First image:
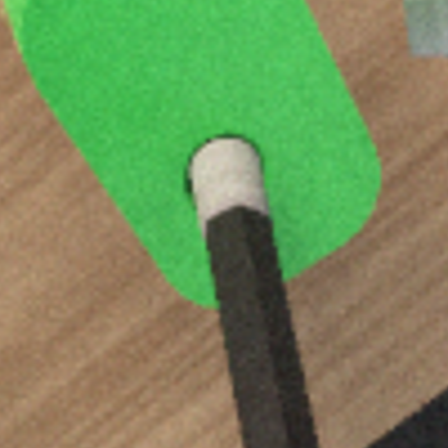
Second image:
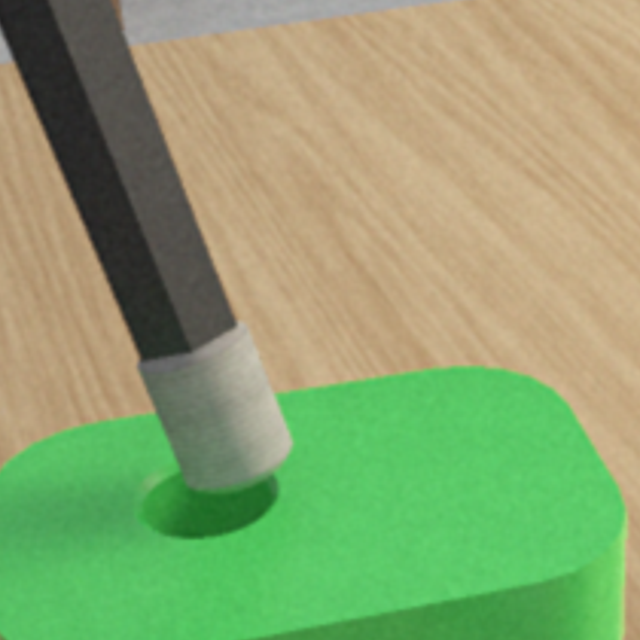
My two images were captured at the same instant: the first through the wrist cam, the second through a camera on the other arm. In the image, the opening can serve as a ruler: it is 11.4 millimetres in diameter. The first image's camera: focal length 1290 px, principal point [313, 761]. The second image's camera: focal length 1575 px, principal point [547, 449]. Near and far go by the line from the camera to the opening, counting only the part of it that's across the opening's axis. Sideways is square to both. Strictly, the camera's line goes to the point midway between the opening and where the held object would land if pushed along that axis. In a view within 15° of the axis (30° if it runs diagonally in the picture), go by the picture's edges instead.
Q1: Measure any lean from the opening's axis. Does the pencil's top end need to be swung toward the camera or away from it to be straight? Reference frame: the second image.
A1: The top end needs to be swung toward the camera.

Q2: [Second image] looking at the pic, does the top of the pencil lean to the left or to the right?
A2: left

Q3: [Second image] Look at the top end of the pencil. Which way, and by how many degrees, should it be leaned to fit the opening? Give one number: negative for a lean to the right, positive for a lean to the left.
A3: -13°
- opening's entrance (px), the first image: [227, 179]
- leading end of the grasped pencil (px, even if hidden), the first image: [224, 163]
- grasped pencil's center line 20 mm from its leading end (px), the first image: [245, 270]
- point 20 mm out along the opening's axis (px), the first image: [261, 245]
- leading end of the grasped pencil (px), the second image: [242, 470]
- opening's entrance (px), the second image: [206, 495]
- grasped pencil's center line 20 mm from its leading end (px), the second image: [156, 259]
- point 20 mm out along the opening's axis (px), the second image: [175, 293]
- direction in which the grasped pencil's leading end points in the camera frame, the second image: [0.27, 0.87, 0.42]
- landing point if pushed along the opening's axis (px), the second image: [245, 493]
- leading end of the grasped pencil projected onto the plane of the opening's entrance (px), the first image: [220, 156]

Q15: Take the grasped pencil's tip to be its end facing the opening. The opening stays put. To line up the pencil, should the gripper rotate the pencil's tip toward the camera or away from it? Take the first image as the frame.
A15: Rotate the tip 13° away from the camera.

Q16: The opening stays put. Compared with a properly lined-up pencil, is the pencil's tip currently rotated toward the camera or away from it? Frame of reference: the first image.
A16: The tip is rotated 13° toward the camera.
